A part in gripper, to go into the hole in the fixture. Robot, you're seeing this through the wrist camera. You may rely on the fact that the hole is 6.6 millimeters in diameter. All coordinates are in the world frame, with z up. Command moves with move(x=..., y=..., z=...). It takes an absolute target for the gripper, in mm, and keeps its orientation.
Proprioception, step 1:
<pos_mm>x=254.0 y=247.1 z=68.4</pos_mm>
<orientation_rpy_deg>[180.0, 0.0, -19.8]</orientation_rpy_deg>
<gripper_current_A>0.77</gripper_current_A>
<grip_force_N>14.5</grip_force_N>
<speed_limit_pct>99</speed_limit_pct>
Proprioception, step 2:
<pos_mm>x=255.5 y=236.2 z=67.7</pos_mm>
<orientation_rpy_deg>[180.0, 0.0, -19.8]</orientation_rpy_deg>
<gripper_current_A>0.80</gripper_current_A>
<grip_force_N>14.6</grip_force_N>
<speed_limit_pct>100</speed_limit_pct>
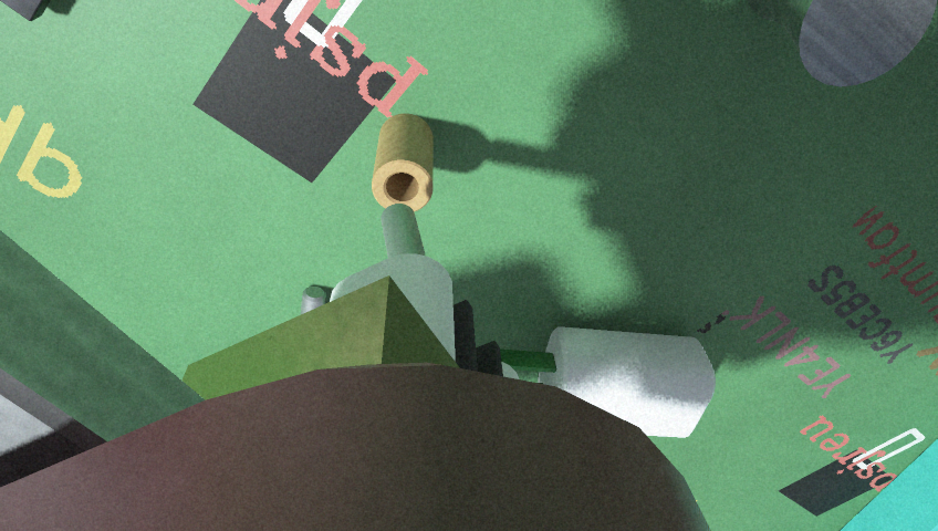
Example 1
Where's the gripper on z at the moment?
67.7 mm
